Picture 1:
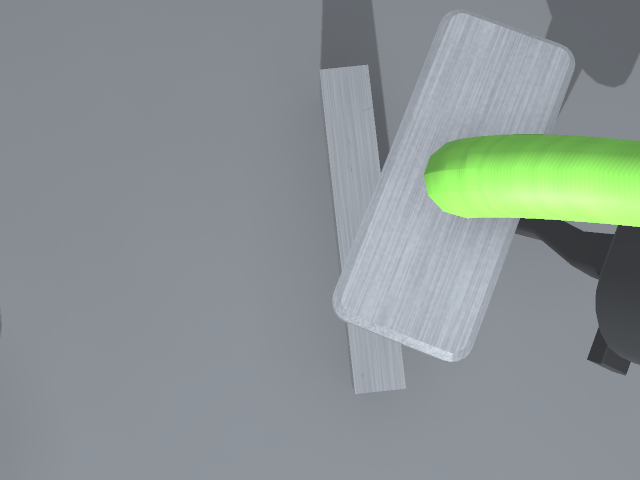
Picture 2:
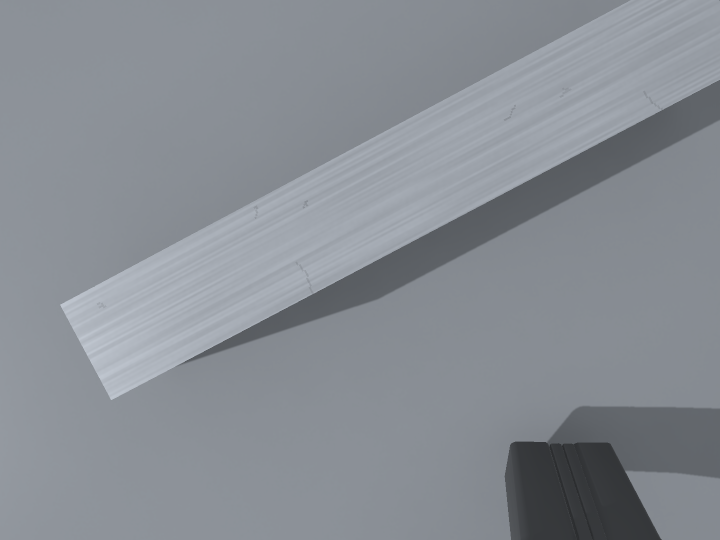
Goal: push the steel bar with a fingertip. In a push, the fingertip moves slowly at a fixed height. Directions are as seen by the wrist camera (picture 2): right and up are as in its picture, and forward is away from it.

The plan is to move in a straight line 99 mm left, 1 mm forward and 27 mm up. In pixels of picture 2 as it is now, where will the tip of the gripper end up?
(78, 328)

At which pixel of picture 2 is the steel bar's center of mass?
(396, 193)

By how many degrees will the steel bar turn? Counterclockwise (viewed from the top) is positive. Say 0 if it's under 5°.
-11
